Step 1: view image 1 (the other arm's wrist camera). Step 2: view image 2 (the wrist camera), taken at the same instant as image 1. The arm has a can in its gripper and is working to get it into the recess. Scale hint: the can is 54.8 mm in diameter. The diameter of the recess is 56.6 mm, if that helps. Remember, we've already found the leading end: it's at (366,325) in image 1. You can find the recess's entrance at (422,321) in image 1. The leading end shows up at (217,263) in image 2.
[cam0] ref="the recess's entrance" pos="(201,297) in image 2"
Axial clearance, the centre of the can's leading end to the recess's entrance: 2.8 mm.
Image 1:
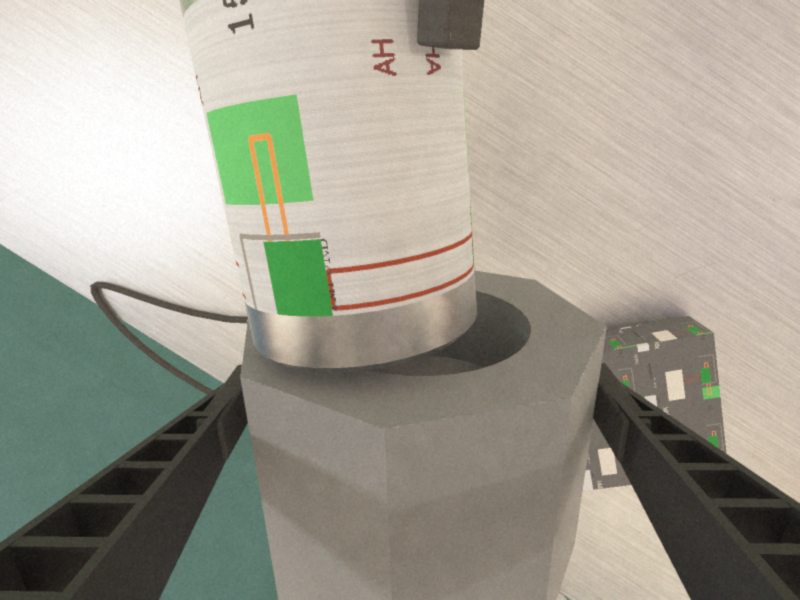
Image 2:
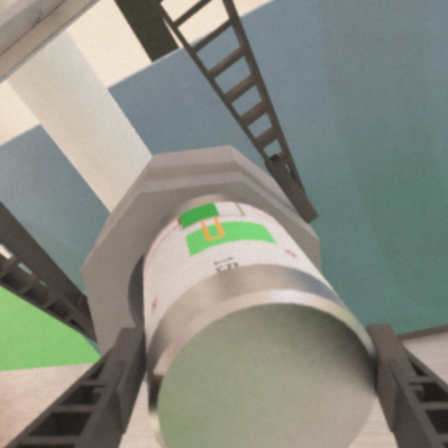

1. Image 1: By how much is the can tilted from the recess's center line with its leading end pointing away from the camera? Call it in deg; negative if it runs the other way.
-3.9

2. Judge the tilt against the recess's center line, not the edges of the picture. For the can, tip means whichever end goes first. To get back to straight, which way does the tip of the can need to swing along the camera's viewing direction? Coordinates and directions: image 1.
Away from the camera

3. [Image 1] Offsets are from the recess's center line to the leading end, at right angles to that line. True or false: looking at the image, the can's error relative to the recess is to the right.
False

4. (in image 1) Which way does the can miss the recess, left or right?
left

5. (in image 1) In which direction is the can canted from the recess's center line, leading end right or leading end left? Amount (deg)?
Right, 4.5 degrees

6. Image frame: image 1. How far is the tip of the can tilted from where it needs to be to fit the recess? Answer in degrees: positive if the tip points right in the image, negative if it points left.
+4.5°

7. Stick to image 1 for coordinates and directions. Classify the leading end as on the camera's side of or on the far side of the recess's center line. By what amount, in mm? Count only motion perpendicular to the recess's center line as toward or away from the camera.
Camera's side, 7.7 mm

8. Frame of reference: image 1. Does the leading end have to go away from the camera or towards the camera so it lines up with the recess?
Away
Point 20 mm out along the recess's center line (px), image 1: (421,249)
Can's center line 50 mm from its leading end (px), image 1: (337,113)
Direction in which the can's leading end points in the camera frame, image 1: [0.11, 0.95, 0.31]
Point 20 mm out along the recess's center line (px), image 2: (201,321)
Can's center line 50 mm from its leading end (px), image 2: (241,327)
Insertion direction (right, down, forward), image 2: [-0.07, -0.36, 0.93]
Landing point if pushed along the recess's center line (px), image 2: (217,261)
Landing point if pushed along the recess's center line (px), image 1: (367,335)

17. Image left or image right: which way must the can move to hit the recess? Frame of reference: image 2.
Image left
